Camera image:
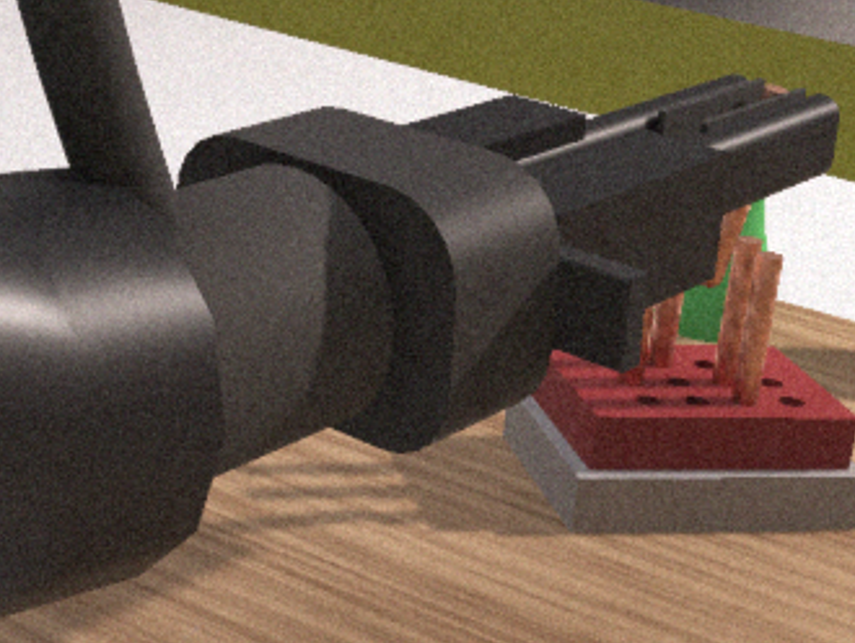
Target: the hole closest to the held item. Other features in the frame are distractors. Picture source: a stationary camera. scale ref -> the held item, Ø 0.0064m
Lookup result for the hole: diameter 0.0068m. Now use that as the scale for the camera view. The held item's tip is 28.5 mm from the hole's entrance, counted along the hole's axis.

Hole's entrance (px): (696, 400)
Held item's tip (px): (705, 285)
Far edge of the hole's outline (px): (696, 396)
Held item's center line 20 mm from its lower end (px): (734, 208)
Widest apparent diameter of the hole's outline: 29 px
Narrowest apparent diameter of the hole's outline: 10 px
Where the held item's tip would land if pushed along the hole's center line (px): (686, 398)
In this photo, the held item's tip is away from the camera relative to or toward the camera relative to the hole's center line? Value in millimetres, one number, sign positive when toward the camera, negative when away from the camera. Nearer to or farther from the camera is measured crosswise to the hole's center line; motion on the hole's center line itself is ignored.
-0.6
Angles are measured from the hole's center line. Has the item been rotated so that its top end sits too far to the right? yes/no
yes
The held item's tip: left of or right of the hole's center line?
Left
